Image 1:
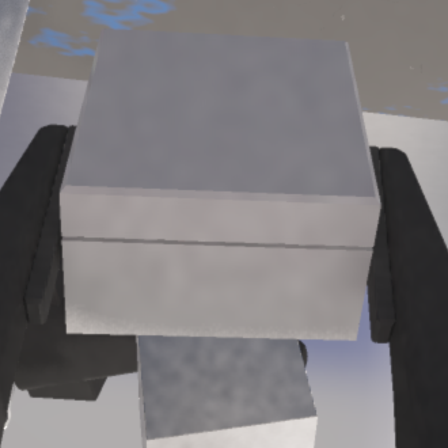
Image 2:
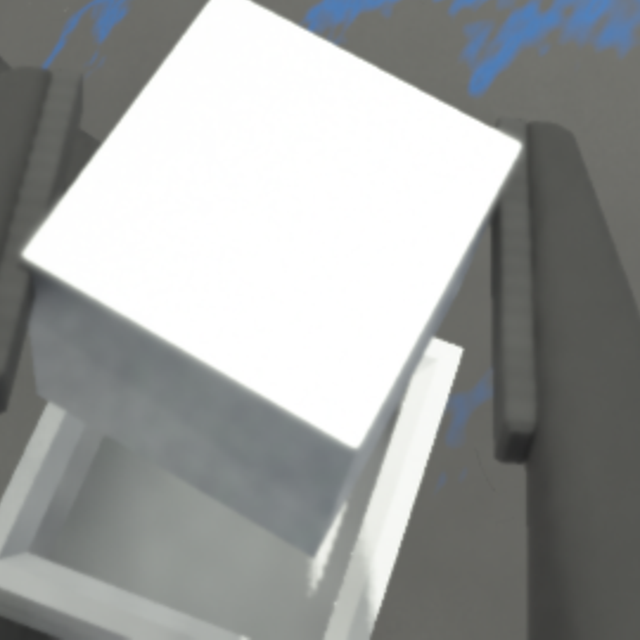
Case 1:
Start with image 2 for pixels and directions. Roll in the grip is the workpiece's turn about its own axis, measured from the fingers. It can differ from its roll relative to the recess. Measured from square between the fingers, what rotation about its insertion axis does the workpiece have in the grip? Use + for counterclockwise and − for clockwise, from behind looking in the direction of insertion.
-24°
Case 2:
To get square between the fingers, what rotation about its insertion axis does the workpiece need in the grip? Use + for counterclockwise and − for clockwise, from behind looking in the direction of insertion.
24°
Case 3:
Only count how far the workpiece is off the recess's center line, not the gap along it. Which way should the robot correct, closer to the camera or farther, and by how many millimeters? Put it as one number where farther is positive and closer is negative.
-1.8 mm
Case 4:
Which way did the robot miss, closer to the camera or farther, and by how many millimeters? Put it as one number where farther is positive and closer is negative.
+1.8 mm
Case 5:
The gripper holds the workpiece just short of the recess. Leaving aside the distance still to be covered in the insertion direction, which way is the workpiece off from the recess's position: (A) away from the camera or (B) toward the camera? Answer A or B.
A
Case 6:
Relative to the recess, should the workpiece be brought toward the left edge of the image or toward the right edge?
It should be brought toward the left edge.
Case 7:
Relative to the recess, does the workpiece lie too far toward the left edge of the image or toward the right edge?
It lies too far toward the right edge.
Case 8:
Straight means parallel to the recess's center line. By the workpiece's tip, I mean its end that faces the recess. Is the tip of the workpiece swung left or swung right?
It's swung left.
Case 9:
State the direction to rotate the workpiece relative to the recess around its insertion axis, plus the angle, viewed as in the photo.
counterclockwise, 9°
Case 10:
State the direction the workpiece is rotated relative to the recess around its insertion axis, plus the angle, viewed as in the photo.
clockwise, 9°
